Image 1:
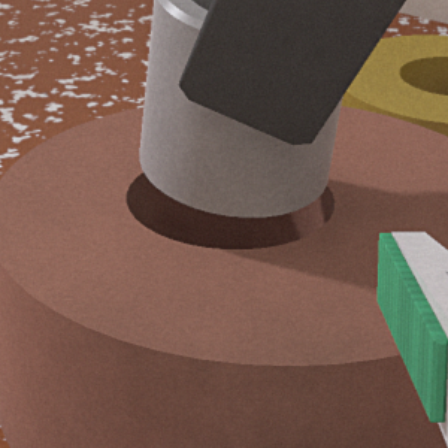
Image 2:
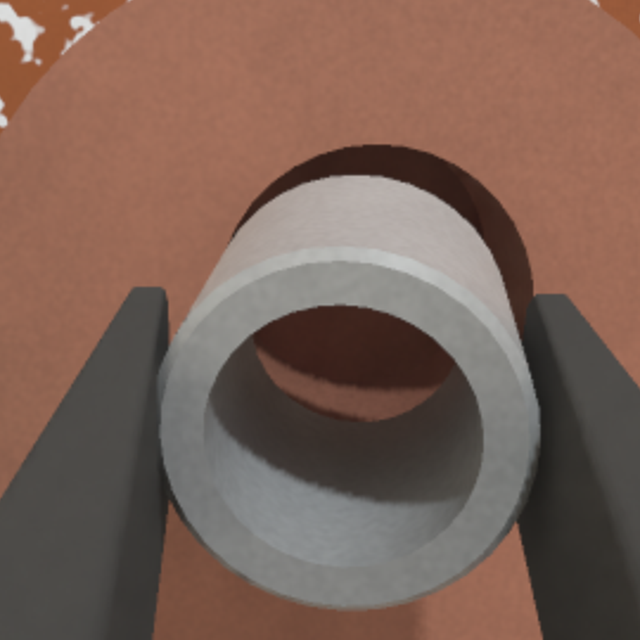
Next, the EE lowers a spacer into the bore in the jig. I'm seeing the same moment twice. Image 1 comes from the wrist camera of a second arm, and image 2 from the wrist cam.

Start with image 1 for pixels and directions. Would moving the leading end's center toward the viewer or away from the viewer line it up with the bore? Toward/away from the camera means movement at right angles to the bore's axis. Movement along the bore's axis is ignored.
Away
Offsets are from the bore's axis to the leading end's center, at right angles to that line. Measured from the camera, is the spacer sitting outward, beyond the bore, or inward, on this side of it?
Inward
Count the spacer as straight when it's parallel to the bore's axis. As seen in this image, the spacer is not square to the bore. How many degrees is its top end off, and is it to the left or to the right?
5 degrees, to the right
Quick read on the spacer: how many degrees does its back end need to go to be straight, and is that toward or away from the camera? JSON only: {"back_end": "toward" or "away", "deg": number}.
{"back_end": "away", "deg": 6}
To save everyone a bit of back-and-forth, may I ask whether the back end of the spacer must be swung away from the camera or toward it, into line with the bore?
Away
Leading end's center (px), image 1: (233, 162)
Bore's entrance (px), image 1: (230, 197)
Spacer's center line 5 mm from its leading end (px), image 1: (238, 131)
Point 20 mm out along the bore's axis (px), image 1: (233, 64)
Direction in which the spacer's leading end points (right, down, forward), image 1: [-0.08, 0.89, 0.45]
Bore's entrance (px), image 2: (375, 302)
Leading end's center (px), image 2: (356, 321)
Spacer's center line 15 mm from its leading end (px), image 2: (348, 382)
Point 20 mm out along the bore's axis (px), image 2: (395, 354)
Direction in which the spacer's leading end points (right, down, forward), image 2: [0.12, -0.22, 0.97]
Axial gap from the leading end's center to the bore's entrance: 6.4 mm
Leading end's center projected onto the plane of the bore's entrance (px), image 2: (352, 307)
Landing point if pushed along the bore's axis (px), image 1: (232, 204)
